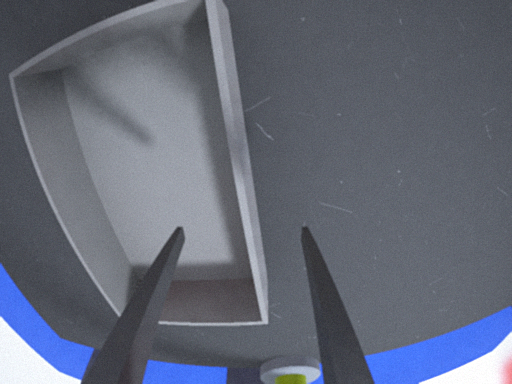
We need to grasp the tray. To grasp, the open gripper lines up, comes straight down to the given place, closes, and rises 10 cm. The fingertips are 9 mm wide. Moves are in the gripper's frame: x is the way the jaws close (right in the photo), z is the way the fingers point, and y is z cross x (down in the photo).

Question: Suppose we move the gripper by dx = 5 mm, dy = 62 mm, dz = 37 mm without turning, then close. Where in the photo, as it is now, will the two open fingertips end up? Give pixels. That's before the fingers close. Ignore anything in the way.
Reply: (216, 268) and (294, 268)

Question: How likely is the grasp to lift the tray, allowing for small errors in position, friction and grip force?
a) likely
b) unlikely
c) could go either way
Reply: a

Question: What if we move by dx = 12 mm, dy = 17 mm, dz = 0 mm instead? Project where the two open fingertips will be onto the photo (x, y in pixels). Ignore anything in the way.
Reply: (211, 257) and (320, 256)
